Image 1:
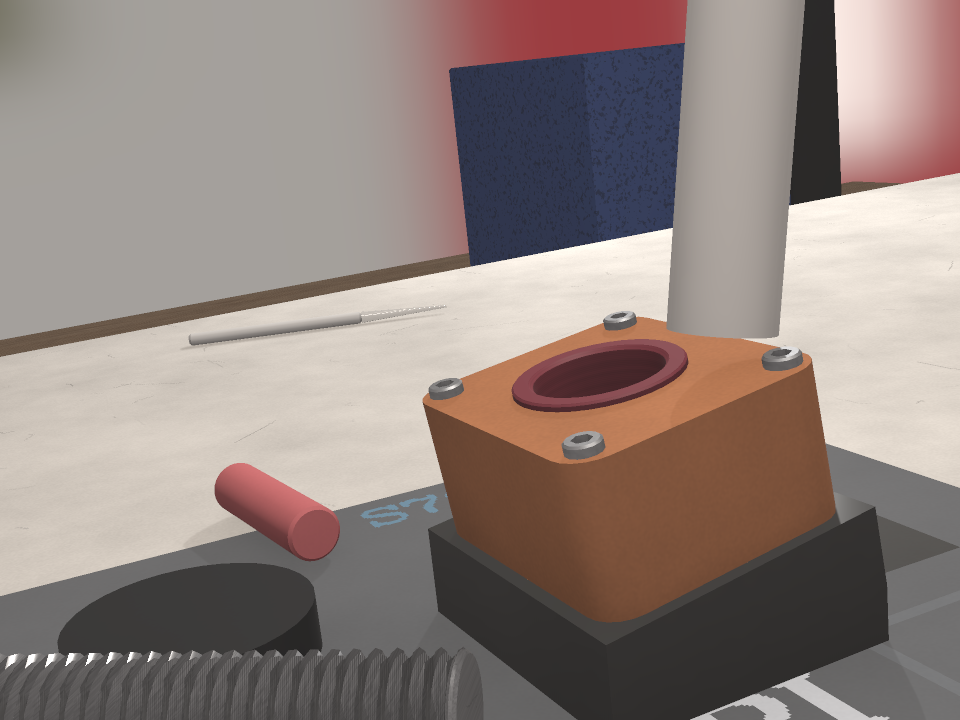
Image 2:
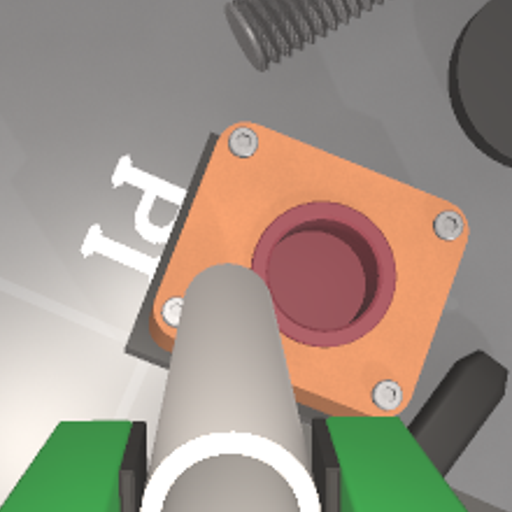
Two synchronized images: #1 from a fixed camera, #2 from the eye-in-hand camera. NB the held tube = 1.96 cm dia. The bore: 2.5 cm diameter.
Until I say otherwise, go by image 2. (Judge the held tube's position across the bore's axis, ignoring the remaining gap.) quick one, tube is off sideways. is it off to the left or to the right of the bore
to the left
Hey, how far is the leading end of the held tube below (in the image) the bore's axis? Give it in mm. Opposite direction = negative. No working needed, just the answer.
8.8
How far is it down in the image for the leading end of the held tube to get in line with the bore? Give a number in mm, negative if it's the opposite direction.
-8.8
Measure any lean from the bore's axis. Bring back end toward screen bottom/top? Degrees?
Toward screen top, 17°
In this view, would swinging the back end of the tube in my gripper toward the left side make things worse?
Yes
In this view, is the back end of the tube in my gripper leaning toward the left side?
Yes
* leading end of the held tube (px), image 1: (722, 331)
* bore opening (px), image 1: (598, 370)
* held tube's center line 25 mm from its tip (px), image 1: (732, 188)
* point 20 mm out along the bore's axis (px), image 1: (575, 266)
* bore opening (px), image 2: (324, 273)
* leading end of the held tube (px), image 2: (227, 308)
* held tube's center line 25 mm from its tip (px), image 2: (227, 329)
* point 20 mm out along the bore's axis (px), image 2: (342, 257)
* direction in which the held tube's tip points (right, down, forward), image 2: [-0.01, -0.18, 0.98]
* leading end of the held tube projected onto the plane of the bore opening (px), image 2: (225, 310)
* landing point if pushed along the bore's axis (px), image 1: (726, 355)
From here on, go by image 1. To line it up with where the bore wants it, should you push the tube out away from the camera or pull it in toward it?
Push out
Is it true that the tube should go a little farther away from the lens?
Yes
